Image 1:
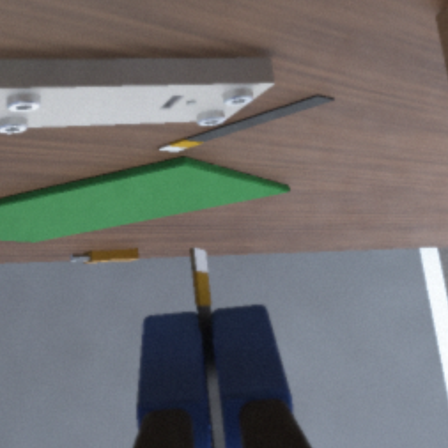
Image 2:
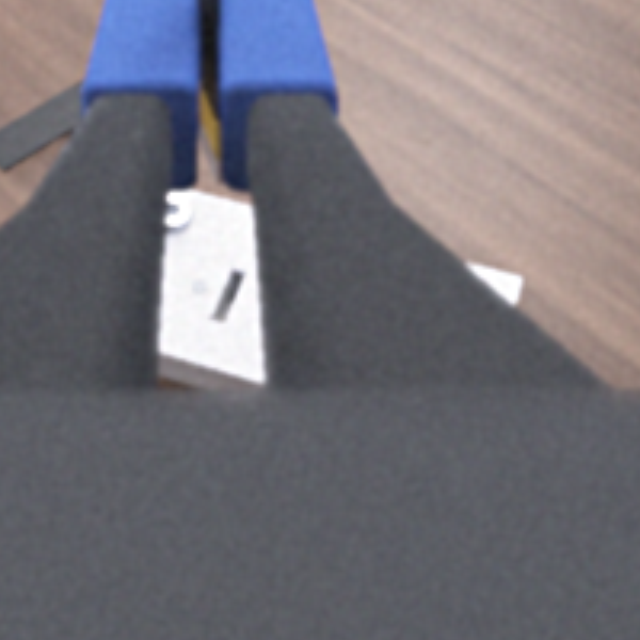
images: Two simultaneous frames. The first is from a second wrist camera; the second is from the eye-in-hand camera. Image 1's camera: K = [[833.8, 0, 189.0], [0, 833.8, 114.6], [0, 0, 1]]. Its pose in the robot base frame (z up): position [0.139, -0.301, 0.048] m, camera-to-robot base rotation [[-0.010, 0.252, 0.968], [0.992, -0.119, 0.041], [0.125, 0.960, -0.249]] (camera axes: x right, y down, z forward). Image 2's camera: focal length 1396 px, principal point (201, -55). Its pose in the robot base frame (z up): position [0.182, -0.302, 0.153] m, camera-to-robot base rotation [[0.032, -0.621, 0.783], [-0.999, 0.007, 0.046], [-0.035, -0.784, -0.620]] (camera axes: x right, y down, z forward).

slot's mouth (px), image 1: (171, 102)
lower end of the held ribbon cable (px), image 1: (197, 249)
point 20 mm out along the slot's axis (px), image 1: (184, 203)
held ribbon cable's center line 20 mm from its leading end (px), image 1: (210, 363)
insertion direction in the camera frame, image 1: [-0.13, -0.96, 0.25]
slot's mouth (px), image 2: (228, 295)
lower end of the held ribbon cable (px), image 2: (211, 160)
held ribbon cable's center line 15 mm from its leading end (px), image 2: (209, 65)
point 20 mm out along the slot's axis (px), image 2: (224, 191)
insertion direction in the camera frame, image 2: [0.03, 0.78, 0.62]
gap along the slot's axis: 29.1 mm
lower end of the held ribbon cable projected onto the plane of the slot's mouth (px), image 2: (218, 317)
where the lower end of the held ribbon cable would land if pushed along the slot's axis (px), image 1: (178, 96)
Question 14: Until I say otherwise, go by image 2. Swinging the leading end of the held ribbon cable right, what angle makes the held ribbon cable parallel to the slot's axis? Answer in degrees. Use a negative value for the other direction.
1.1
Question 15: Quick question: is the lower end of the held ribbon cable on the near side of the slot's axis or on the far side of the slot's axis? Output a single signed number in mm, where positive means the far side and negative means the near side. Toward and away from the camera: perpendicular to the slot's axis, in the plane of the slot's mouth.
-3.3
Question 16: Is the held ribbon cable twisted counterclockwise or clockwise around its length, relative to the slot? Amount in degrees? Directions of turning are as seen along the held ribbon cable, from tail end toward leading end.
36.3° counterclockwise
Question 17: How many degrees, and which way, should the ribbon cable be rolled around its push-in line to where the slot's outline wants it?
36.3° clockwise.
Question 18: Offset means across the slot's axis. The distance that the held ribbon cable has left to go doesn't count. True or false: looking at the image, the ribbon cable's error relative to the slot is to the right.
False
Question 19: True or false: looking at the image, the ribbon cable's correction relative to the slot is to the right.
True
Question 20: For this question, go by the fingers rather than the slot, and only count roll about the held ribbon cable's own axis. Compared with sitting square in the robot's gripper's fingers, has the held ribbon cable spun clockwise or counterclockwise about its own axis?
counterclockwise
